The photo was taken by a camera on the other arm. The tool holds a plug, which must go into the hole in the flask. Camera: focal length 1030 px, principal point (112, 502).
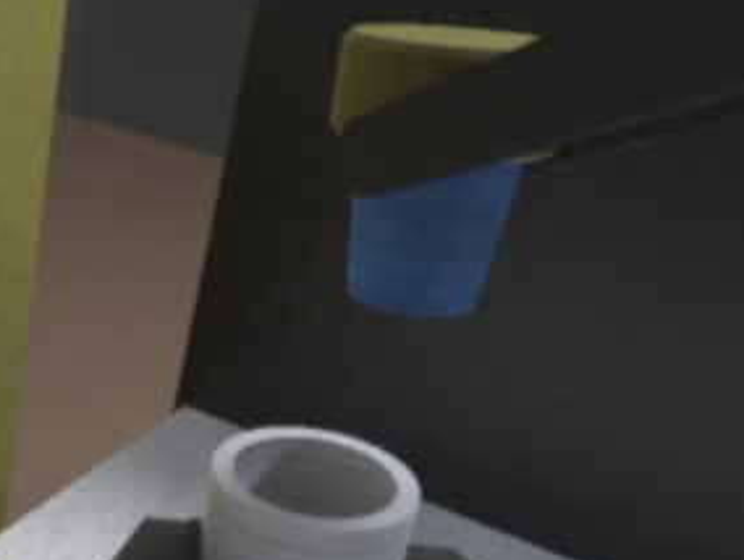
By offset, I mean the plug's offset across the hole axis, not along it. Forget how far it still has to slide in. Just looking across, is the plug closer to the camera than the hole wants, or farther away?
farther away

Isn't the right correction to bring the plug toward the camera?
Yes

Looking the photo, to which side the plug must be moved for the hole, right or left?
Left

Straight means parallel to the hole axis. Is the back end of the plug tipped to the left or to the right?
left

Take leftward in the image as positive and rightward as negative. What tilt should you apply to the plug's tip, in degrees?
2°

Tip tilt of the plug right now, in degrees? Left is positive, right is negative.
-2°
